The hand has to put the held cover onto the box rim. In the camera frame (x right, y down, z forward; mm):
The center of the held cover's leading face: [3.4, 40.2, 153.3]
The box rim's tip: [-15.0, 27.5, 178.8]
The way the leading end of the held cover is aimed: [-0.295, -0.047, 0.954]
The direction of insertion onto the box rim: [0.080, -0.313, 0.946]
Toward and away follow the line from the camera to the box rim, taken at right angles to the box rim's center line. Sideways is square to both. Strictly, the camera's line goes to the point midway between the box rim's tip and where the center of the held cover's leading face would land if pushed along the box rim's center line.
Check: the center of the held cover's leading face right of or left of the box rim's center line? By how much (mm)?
right, 21.0 mm

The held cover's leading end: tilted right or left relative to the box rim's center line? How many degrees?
left, 18 deg

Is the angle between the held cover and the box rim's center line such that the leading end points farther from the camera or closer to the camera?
farther
